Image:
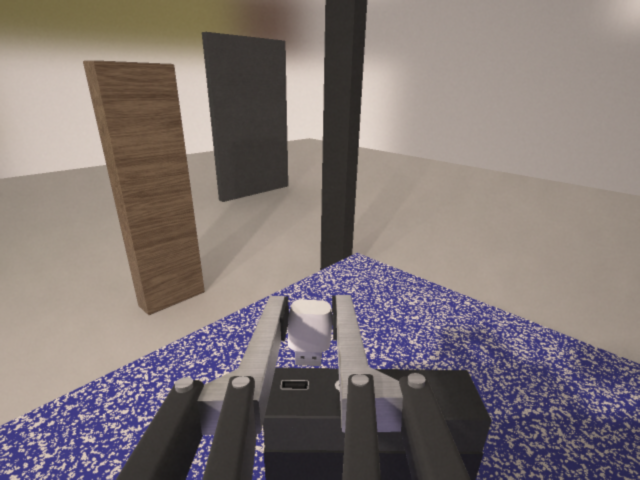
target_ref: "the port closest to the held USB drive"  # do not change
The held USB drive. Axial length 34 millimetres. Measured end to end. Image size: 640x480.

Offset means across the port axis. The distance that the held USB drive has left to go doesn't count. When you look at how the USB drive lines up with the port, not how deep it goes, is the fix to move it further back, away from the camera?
Yes
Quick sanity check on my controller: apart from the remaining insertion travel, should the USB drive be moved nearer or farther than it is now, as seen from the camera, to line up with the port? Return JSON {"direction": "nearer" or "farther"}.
{"direction": "farther"}
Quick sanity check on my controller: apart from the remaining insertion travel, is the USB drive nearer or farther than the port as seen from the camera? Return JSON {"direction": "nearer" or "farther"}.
{"direction": "nearer"}
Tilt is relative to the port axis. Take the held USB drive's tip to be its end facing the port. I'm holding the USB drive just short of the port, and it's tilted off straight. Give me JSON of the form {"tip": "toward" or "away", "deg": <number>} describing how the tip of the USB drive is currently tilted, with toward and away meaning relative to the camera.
{"tip": "away", "deg": 8}
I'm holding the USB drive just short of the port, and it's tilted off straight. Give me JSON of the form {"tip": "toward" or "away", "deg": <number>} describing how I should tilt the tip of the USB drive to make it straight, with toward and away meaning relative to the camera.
{"tip": "toward", "deg": 8}
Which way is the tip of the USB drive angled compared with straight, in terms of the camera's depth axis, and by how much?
Away from the camera, 8°
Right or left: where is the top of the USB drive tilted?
right
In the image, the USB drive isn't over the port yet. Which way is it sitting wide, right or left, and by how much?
Right, 6.4 mm
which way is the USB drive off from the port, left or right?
right
